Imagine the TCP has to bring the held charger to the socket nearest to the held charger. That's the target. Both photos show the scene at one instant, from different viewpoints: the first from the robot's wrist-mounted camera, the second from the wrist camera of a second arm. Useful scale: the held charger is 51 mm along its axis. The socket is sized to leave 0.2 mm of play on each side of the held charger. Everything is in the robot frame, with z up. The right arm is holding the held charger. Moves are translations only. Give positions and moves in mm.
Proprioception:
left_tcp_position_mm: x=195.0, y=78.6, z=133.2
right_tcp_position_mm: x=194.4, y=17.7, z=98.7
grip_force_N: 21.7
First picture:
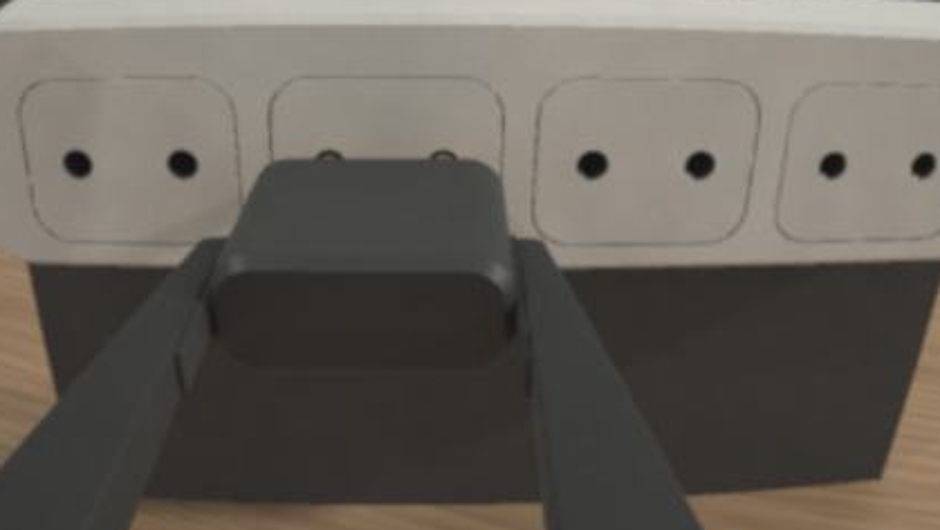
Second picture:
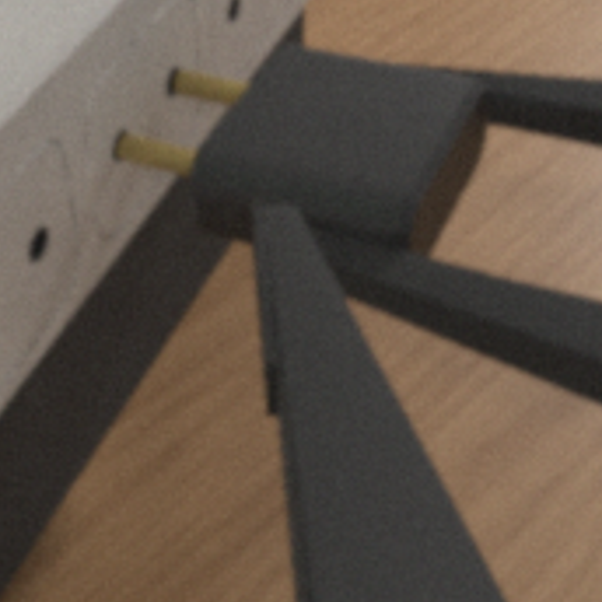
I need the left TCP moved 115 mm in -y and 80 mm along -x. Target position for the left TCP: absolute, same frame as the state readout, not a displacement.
x=115.0, y=-36.4, z=133.2
